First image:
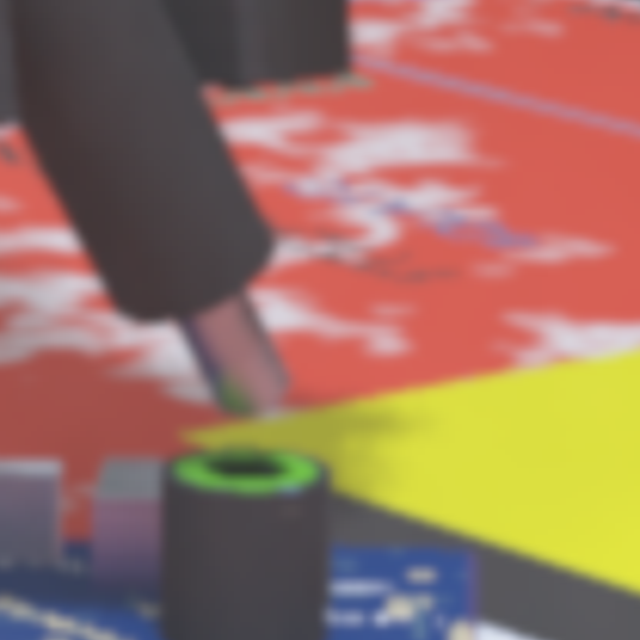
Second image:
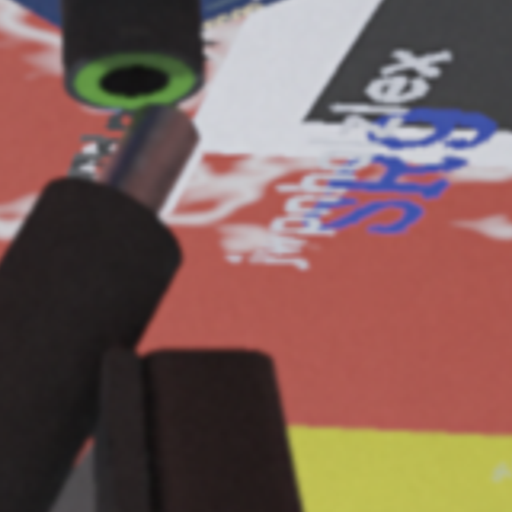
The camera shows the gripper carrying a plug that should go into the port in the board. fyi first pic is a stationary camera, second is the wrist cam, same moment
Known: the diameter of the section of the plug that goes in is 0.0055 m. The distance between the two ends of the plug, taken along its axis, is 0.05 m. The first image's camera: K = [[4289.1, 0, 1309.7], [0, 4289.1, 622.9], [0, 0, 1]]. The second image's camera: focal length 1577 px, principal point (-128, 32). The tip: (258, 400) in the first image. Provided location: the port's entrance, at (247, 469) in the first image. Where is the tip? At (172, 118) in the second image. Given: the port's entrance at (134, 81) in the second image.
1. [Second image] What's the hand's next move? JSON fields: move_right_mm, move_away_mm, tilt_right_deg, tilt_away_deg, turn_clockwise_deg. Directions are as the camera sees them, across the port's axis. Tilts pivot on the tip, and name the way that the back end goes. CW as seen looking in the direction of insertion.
{"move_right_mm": -2.8, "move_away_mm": 1.2, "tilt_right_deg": 28, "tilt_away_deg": 10, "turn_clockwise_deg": 0}
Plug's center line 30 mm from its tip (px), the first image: (74, 36)
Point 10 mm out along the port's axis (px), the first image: (249, 327)
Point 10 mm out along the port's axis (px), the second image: (140, 195)
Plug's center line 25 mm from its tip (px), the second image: (24, 380)
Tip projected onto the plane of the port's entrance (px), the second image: (169, 72)
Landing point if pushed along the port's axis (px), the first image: (257, 458)
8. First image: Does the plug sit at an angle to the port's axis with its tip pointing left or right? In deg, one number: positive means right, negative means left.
23.5
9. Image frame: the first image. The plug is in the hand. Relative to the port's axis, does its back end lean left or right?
Left
